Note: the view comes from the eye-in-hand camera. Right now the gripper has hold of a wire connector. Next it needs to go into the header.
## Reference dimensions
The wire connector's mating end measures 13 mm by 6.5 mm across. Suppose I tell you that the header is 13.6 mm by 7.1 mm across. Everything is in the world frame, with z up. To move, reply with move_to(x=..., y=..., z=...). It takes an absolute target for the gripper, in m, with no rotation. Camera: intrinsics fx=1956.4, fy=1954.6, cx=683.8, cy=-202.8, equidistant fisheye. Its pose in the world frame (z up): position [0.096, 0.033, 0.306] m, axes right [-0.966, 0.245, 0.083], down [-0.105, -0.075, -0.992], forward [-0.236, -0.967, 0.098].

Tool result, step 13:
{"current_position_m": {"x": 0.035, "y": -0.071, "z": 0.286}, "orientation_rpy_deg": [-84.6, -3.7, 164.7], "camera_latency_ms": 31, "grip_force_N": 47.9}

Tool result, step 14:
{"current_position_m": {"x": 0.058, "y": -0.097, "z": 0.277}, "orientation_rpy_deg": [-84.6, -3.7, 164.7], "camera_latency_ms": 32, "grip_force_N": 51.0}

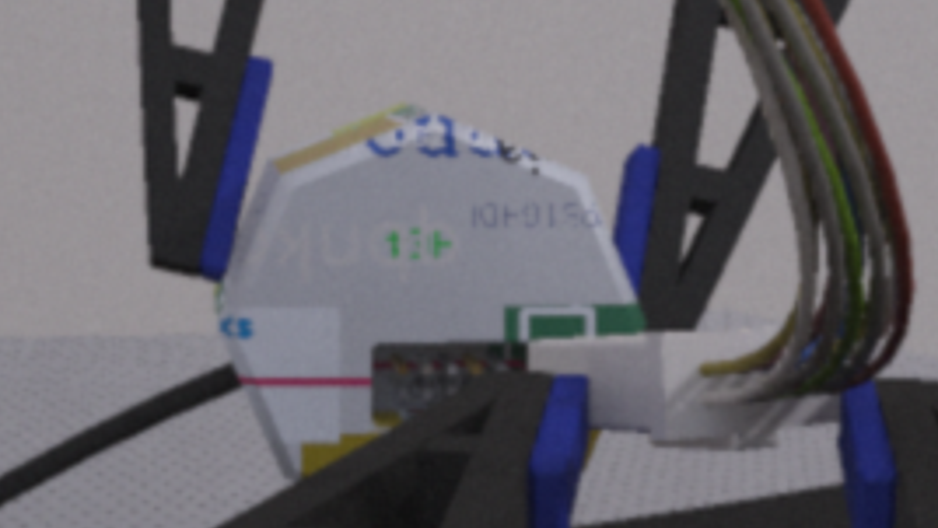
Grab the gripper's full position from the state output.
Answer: {"x": 0.058, "y": -0.097, "z": 0.277}
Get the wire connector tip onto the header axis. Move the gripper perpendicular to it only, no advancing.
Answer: move_to(x=0.068, y=-0.097, z=0.274)
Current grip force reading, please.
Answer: 51.0 N
